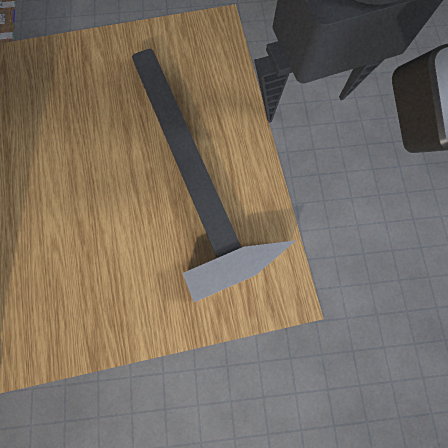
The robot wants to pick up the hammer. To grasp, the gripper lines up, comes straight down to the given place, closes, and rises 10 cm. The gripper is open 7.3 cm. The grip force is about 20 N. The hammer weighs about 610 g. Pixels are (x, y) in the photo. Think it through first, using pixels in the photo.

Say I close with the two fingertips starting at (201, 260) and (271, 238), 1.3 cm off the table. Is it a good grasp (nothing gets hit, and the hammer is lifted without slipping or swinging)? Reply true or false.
Way in: clear.
The fingers overlap it by 1.5 cm from their tips.
Width at the pads: 2.5 cm
Once gripped, the pads press on it head-on.
Weight: about 610 g
Center of mass: (225, 252), 1.0 cm horizontally from the middle of where it's gripped
The pads can hold that.
Answer: true
